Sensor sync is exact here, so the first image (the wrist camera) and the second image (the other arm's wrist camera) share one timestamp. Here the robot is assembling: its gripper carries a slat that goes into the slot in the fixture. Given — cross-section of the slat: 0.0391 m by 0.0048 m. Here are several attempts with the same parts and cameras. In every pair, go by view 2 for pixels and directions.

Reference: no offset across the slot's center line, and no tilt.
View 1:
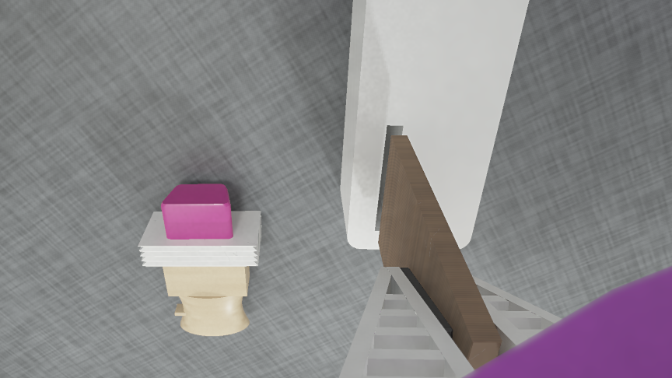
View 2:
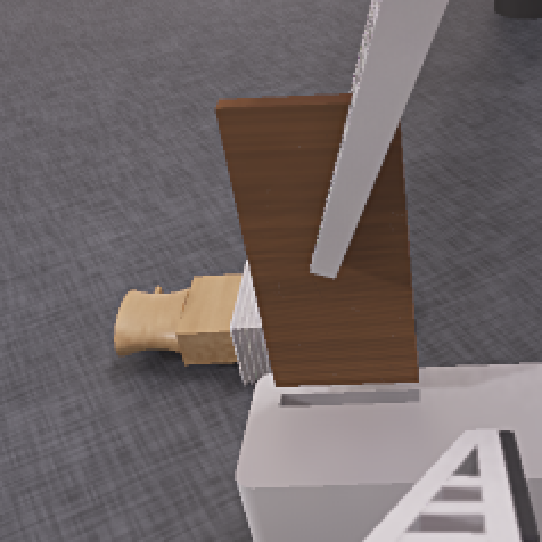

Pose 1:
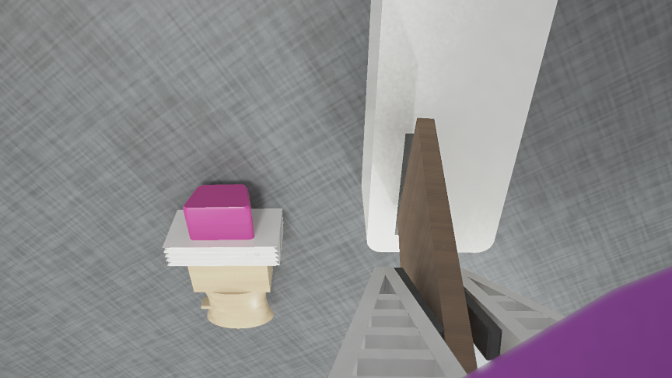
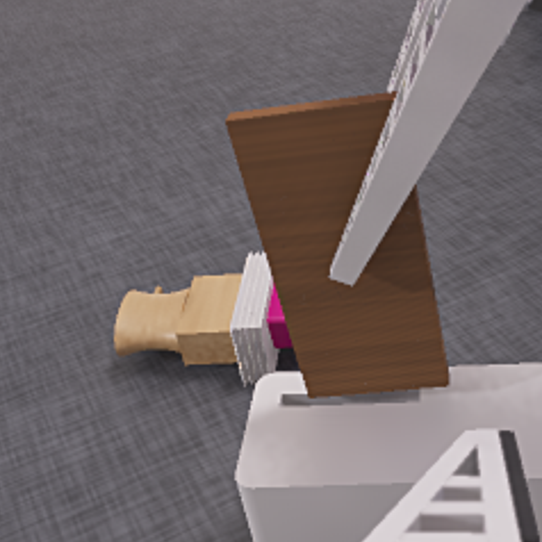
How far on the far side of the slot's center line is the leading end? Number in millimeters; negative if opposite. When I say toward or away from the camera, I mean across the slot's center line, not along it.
-1.8
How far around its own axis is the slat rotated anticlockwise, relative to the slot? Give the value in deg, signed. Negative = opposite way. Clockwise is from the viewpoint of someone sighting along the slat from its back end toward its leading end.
-3
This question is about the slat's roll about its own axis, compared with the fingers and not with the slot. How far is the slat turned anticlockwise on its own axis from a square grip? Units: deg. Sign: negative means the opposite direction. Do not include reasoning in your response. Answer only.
1
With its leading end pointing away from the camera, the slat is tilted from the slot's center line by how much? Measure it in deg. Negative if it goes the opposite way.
-4
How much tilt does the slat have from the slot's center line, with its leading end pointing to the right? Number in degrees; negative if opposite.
5
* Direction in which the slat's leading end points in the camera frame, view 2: [0.15, 0.80, 0.57]

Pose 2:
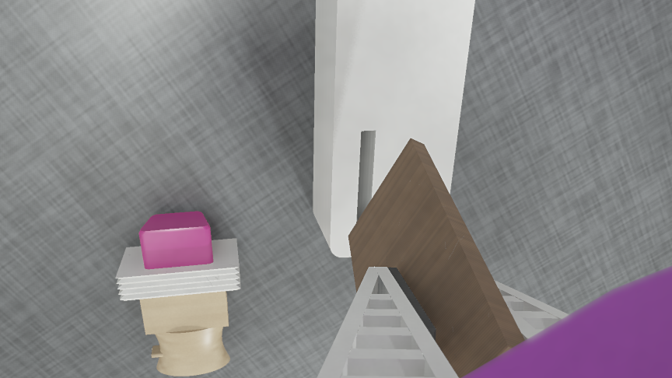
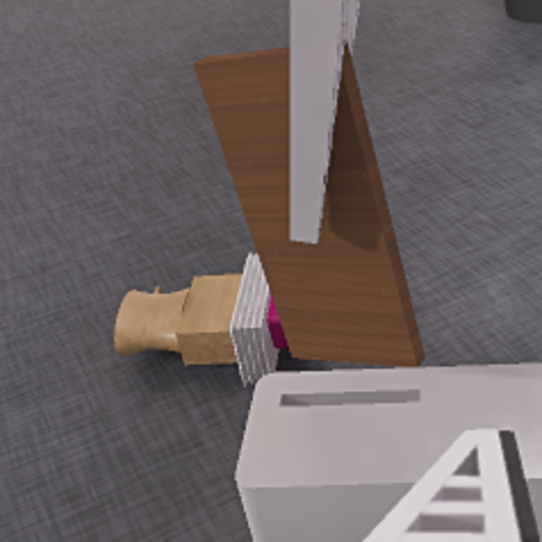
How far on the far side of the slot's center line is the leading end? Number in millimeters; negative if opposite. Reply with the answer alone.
-1.9
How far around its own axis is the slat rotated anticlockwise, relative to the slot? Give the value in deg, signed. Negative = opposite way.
-24
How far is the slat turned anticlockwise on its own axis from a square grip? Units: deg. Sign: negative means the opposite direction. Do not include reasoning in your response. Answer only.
-24
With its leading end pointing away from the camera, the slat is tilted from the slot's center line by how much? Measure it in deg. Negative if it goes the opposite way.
-10
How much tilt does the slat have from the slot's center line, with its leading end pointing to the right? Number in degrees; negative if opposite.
8
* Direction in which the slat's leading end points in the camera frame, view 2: [0.20, 0.85, 0.49]
